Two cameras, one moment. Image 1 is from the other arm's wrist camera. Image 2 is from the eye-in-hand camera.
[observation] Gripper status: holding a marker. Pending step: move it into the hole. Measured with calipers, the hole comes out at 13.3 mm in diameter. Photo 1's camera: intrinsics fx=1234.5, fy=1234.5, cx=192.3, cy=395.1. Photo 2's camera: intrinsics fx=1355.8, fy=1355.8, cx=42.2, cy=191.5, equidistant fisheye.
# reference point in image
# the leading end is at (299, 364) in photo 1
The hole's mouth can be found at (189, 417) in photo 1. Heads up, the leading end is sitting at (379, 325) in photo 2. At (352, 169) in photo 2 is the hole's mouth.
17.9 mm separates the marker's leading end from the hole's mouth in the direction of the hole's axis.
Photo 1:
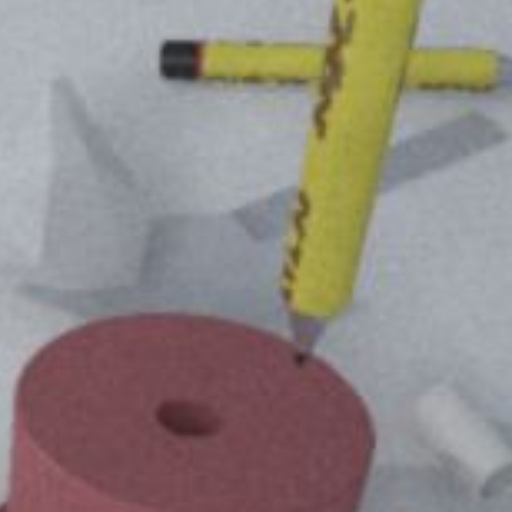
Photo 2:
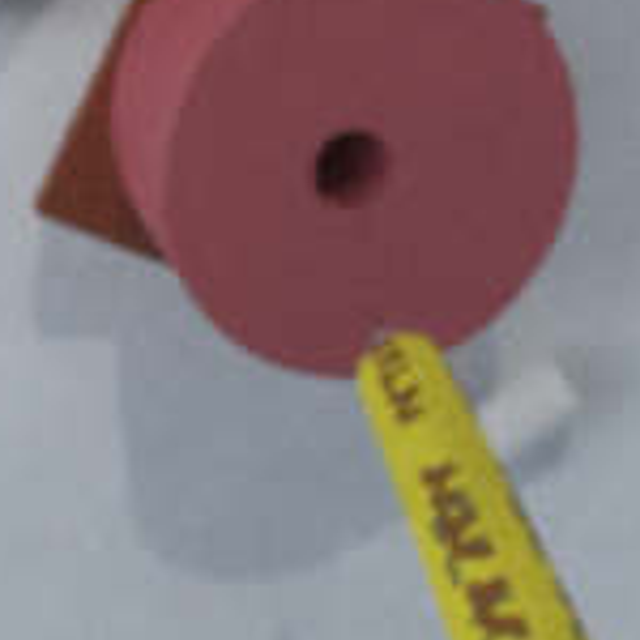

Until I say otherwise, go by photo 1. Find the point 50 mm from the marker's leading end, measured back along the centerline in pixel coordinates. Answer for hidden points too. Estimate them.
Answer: (348, 136)
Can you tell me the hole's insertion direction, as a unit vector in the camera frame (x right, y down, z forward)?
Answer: [-0.13, 0.82, 0.56]
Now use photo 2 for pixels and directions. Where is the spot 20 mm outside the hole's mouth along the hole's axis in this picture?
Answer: (399, 210)
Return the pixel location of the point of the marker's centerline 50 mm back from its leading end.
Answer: (455, 494)
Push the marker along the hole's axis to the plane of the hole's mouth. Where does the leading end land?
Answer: (340, 281)
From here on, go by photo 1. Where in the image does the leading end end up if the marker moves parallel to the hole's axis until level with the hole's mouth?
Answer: (282, 440)
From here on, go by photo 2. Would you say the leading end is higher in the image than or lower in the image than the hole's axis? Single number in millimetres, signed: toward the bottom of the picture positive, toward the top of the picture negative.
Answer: 19.0
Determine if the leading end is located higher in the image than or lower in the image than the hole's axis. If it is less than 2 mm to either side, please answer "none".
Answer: Lower
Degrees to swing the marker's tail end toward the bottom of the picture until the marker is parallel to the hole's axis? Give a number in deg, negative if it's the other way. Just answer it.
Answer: 0.0
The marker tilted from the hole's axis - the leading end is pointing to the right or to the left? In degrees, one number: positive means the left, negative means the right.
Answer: -10.2
